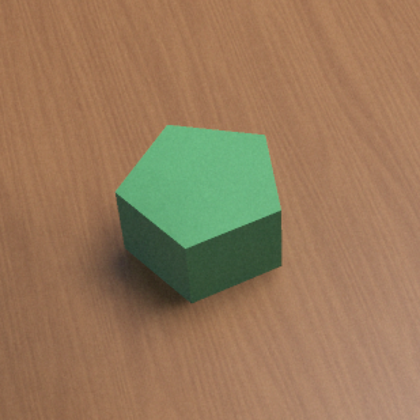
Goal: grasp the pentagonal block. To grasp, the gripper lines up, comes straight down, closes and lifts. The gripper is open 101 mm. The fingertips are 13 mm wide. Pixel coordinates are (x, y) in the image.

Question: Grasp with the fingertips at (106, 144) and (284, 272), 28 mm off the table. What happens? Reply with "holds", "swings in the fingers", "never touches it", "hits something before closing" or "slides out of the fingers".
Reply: holds
